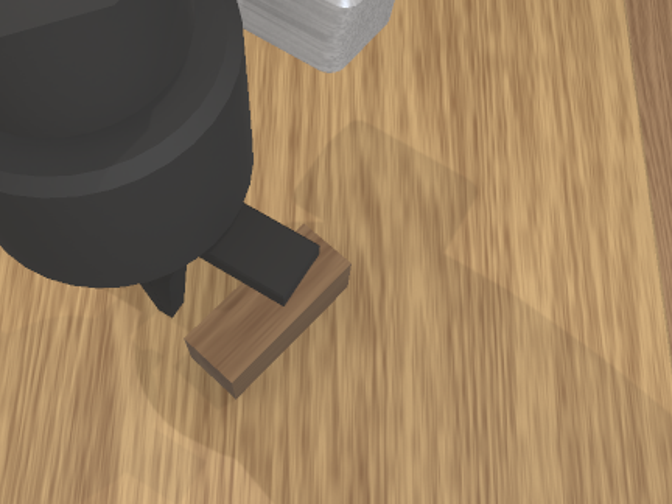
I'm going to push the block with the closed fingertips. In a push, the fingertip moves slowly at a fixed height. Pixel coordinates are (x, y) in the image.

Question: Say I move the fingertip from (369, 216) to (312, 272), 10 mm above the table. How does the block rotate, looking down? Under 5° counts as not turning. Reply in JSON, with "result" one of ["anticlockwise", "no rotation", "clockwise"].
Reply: {"result": "no rotation"}
